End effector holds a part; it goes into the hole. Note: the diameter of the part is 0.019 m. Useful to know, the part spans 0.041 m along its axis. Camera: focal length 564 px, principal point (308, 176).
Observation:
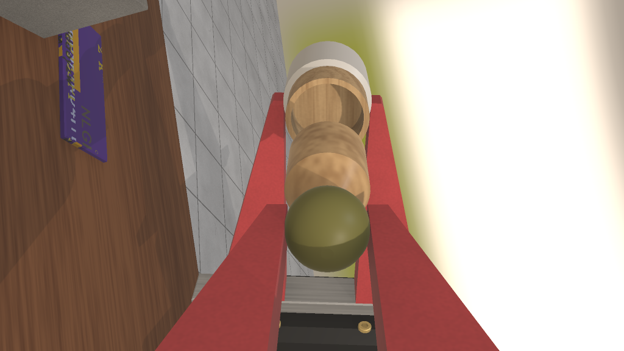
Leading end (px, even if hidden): (327, 155)

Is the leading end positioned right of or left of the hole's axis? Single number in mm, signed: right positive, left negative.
0.0
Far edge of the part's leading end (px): (327, 187)
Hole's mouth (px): (327, 118)
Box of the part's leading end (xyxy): [291, 122, 363, 187]
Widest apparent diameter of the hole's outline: 73 px
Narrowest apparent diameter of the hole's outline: 67 px
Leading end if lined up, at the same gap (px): (327, 155)
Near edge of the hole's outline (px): (327, 83)
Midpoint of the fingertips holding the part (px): (327, 218)
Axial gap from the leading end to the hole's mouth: 24.3 mm
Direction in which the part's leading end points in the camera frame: [0.03, -0.47, 0.88]
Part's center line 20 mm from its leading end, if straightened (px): (327, 196)
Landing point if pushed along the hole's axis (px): (327, 118)
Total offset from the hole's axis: 0.0 mm
